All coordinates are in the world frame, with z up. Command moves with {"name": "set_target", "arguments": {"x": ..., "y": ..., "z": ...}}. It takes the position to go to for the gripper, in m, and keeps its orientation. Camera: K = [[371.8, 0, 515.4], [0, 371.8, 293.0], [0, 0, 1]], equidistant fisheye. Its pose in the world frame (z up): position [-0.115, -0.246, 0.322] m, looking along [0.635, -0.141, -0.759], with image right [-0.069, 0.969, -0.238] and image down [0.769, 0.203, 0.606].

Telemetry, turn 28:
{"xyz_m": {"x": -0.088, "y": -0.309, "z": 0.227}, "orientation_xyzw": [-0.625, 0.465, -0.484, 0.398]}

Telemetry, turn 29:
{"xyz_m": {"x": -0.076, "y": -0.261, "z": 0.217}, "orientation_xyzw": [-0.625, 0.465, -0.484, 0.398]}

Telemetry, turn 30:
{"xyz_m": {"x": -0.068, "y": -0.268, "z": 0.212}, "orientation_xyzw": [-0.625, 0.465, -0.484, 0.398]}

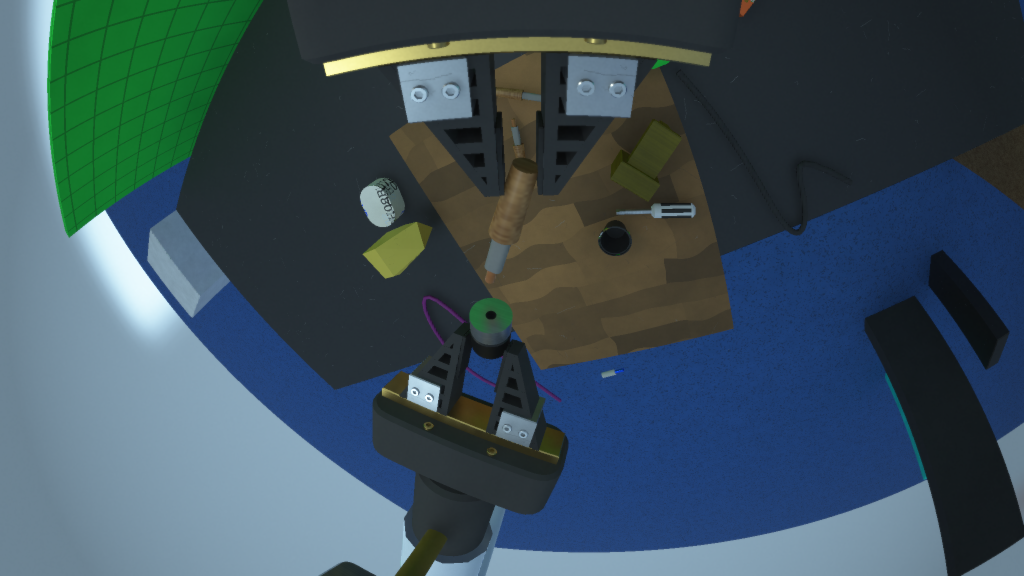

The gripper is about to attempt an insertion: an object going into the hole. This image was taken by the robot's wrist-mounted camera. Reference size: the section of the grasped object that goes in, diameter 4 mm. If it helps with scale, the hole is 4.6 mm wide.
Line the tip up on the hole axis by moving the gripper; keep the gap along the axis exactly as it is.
{"name": "set_target", "arguments": {"x": -0.066, "y": -0.265, "z": 0.221}}

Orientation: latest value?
[-0.625, 0.465, -0.484, 0.398]

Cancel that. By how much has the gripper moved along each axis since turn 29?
{"x": 0.008, "y": -0.007, "z": -0.005}
